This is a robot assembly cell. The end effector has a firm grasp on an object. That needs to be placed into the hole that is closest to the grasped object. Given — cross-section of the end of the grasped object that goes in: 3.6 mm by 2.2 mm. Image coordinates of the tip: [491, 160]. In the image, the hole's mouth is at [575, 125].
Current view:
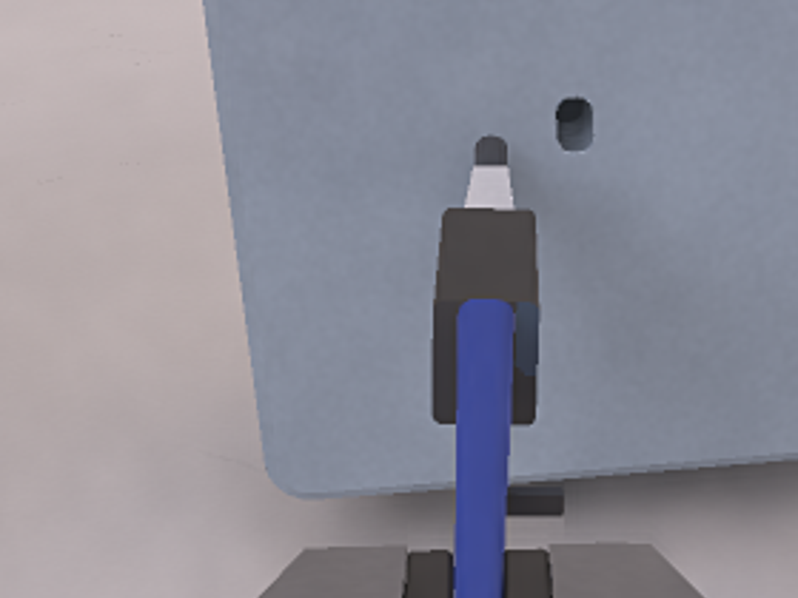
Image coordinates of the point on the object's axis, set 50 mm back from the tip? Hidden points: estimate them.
[480, 524]
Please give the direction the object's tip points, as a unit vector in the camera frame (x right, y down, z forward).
[0.01, -0.40, 0.92]
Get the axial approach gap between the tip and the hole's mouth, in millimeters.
1.3 mm
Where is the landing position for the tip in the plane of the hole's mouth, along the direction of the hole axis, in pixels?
[490, 155]
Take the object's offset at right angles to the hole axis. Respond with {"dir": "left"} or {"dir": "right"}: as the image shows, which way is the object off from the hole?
{"dir": "left"}
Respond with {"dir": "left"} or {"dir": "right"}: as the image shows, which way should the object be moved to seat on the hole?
{"dir": "right"}
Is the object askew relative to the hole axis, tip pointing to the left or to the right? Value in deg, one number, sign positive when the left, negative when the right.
-3
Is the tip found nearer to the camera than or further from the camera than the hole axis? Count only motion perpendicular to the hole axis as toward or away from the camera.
further
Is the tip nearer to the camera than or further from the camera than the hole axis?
further
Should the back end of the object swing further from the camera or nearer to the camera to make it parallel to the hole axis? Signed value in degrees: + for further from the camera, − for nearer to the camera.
-1
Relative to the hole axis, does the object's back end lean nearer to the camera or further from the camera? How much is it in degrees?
further, 1 deg
